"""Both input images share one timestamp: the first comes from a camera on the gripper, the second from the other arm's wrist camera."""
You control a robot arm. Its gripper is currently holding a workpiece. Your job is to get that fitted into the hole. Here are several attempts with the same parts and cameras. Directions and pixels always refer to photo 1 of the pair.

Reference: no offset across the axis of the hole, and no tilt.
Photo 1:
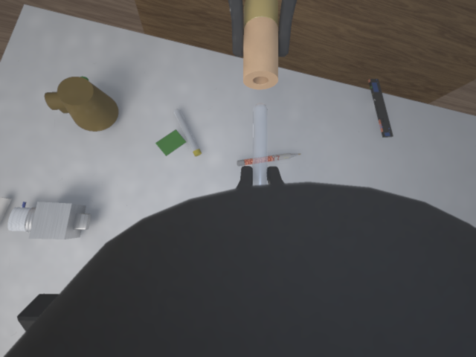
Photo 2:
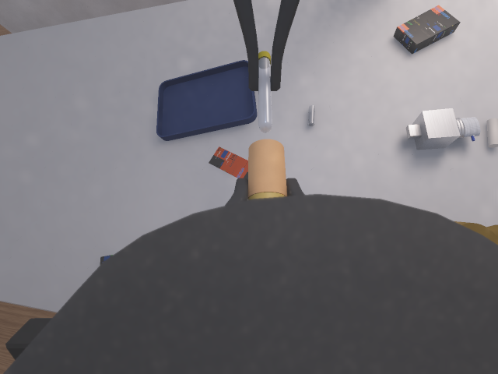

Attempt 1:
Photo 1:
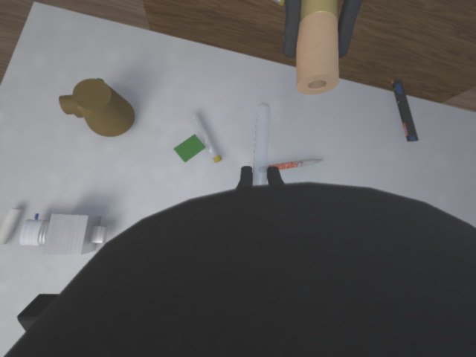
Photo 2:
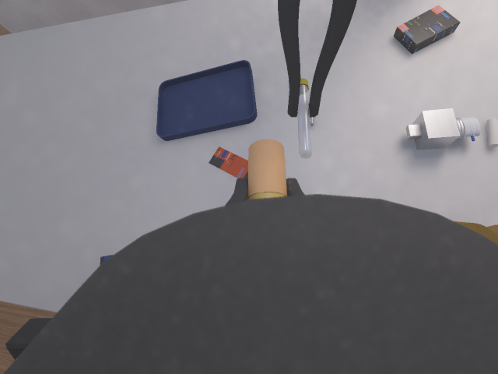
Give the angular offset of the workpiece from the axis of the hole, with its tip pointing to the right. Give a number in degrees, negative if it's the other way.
3
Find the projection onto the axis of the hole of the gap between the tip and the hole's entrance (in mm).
3.7

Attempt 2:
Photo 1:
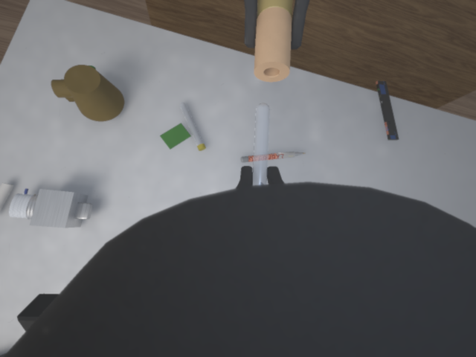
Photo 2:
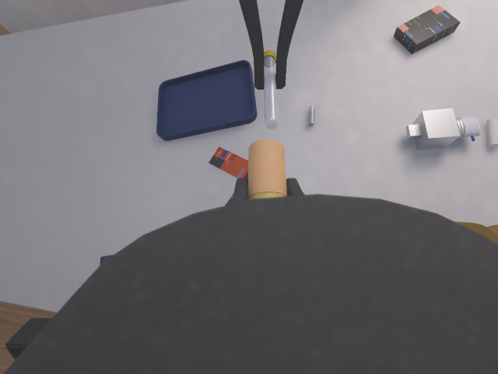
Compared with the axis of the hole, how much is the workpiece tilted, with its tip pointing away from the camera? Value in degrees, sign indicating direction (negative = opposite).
0
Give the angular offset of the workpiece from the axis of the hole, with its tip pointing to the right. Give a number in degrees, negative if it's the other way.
0
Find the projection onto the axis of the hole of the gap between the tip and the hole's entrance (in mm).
18.1

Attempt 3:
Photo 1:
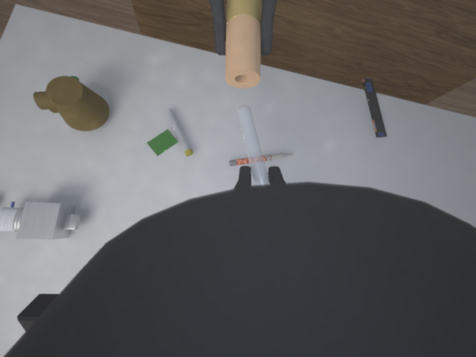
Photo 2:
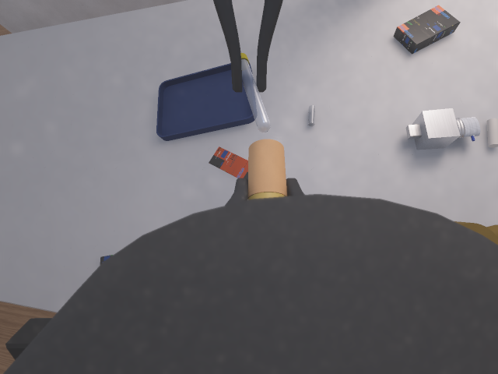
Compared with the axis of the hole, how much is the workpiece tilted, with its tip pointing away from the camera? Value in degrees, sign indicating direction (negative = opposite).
1
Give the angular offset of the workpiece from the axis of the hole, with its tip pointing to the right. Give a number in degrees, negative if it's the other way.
-14
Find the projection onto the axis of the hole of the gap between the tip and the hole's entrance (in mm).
15.4

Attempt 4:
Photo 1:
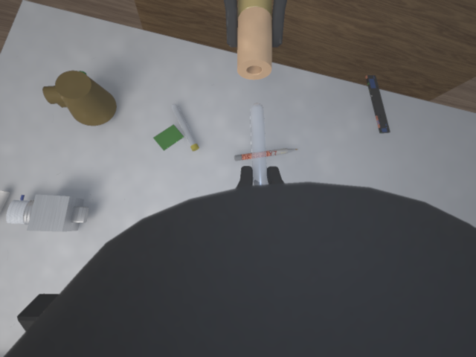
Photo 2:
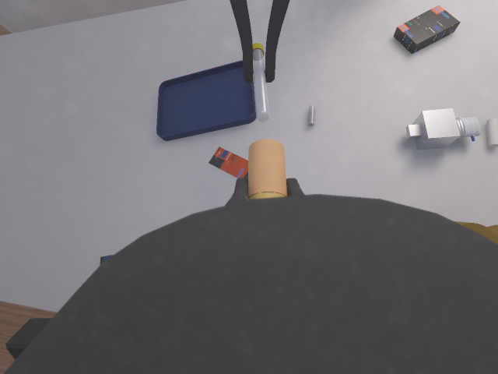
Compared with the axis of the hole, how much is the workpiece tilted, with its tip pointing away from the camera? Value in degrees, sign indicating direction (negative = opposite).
0
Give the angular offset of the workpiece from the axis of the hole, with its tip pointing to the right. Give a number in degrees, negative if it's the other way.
-3
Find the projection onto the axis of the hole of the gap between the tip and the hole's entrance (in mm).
21.2
